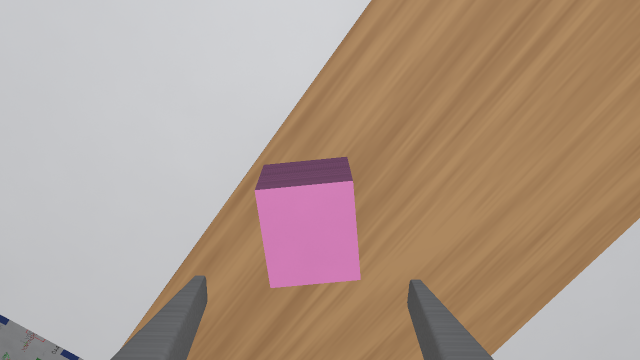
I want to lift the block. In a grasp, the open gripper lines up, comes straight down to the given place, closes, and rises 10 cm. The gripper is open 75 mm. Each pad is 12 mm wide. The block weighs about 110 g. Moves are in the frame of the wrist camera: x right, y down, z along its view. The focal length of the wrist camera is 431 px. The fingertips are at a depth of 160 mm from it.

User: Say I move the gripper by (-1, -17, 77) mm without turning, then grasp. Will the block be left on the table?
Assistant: No.
